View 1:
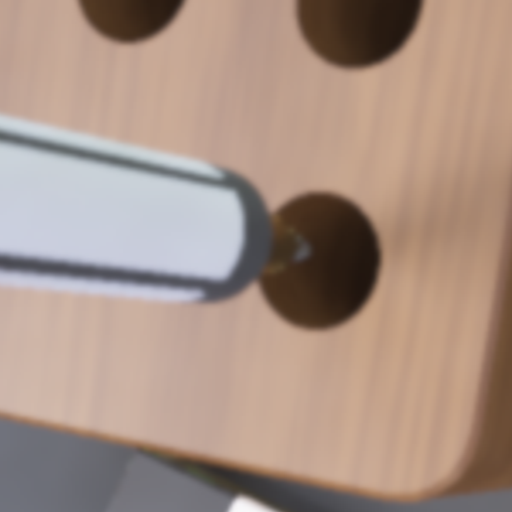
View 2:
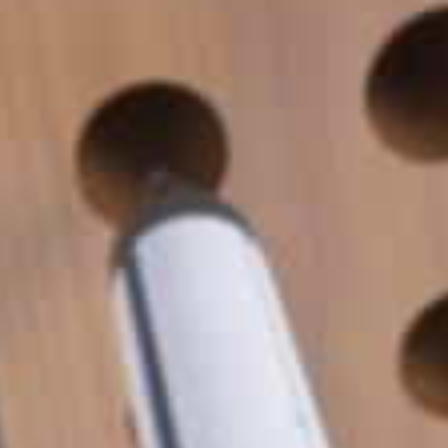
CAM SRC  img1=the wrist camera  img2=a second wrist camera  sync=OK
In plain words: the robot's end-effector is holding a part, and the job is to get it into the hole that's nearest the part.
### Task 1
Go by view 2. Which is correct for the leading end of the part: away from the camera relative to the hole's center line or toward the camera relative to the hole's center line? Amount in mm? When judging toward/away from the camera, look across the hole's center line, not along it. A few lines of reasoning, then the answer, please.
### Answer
View 2: leading end at (160, 177), hole at (151, 158)
View 1: leading end at (304, 250), hole at (317, 261)
Let g be the gap along the axis, d the offset away from view 2's camera, and s the offset to the right in view 2
s ≈ 0.3 mm
In view 2 it looks 1.6 mm out along the axis: 0.35 g + 0.94 d = 1.6
In view 1 it looks 1.4 mm out along the axis: 0.42 g + 0.06 d + 0.9 s = 1.4
Solving: g = 2.6 mm, d = 0.7 mm
Answer: away, 0.7 mm
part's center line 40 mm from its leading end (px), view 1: (78, 213)
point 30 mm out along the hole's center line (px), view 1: (162, 237)
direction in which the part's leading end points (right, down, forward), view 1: [0.42, -0.02, 0.91]
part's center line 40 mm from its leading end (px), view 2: (213, 381)
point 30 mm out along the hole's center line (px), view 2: (188, 300)
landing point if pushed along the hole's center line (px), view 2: (157, 166)
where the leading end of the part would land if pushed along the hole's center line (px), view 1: (315, 252)

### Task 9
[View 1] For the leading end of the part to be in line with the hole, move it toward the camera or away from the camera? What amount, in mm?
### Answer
toward, 0.4 mm
